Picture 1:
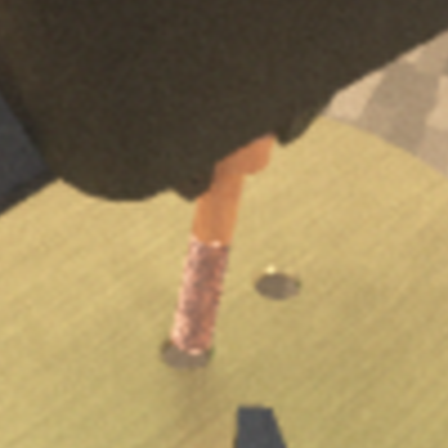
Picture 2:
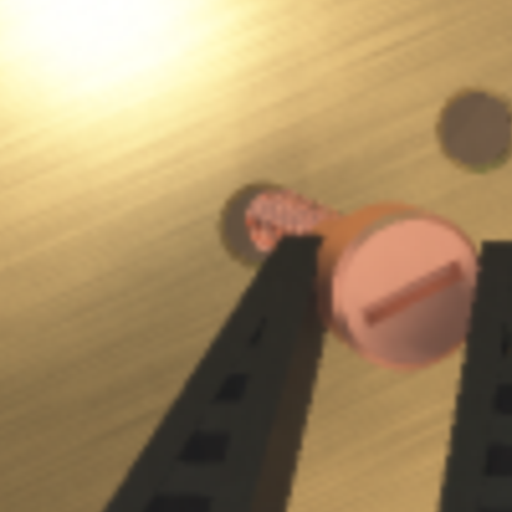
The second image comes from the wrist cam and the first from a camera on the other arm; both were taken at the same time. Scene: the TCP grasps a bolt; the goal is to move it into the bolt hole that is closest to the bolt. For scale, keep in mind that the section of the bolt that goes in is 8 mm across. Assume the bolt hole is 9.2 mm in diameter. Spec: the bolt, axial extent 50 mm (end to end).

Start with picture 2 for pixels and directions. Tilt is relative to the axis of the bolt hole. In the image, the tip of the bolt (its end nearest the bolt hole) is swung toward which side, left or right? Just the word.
left
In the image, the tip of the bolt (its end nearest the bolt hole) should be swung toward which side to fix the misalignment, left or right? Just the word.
right
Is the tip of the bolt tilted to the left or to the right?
The tip is tilted to the left.
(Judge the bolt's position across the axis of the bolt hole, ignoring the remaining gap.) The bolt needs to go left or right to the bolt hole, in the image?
Left
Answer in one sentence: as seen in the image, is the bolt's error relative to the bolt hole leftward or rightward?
Its error is rightward.
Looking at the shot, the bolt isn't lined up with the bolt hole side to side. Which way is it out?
Right
